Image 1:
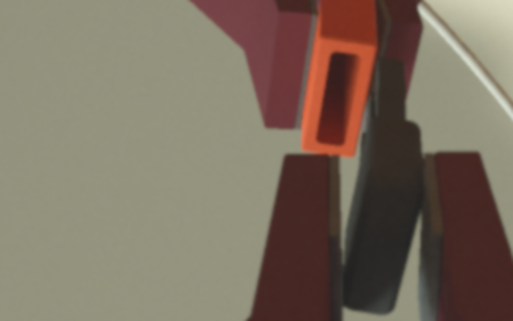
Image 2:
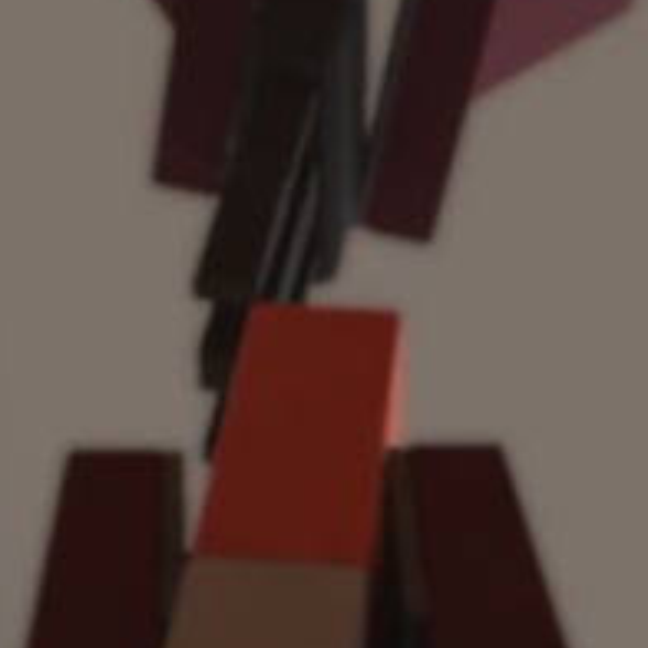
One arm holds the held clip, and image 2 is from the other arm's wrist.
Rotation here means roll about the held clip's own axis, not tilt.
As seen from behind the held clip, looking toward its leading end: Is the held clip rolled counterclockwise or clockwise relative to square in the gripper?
Clockwise
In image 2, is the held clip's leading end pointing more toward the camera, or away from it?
Toward
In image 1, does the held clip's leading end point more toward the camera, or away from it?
Away
